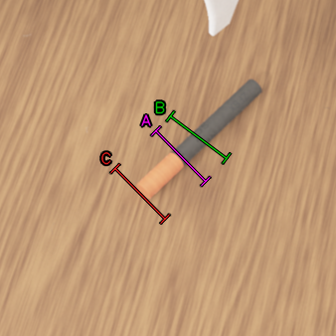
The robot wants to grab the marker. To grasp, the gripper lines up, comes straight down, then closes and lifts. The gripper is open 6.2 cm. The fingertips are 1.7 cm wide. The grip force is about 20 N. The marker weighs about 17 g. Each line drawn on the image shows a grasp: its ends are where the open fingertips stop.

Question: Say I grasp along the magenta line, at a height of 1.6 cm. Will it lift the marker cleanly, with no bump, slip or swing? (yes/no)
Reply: no
